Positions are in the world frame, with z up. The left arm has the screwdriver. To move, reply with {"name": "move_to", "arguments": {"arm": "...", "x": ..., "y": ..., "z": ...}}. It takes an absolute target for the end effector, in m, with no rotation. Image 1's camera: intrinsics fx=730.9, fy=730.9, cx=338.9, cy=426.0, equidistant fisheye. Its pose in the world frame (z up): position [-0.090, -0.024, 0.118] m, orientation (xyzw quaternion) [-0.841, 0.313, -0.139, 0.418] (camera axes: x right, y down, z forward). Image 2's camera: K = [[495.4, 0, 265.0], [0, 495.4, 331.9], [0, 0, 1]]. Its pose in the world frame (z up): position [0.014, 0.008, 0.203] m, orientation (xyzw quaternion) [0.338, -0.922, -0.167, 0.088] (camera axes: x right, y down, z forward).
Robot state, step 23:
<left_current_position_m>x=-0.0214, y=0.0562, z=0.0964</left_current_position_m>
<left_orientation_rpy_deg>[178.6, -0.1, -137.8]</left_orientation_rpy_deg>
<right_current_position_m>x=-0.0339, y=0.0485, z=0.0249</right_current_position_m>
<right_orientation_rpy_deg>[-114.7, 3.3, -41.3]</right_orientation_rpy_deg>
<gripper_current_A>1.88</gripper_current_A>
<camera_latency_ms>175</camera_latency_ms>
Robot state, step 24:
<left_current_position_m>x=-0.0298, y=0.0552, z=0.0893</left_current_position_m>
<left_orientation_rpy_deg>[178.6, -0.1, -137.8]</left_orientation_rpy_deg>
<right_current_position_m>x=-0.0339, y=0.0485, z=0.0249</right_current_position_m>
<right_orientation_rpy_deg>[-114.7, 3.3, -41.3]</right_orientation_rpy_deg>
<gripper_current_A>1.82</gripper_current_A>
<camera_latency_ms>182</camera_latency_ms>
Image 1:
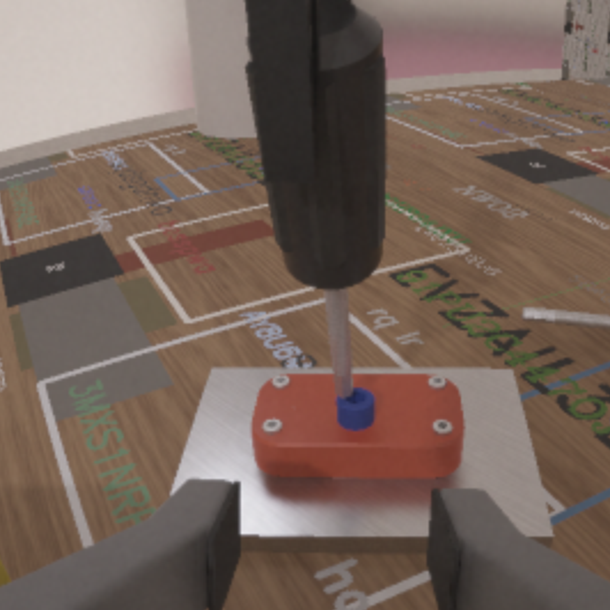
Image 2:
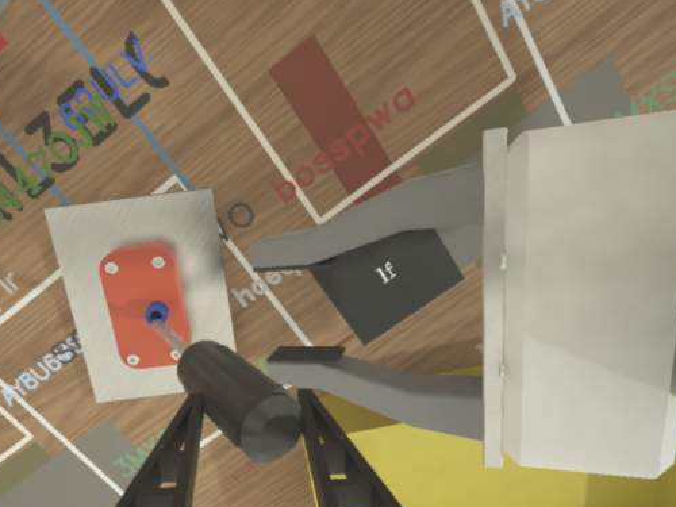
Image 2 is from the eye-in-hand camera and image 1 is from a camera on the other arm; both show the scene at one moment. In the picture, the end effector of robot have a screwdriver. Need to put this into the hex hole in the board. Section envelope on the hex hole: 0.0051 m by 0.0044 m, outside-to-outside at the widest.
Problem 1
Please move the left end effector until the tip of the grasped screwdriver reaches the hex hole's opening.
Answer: {"name": "move_to", "arguments": {"arm": "left", "x": -0.0279, "y": 0.0536, "z": 0.0874}}
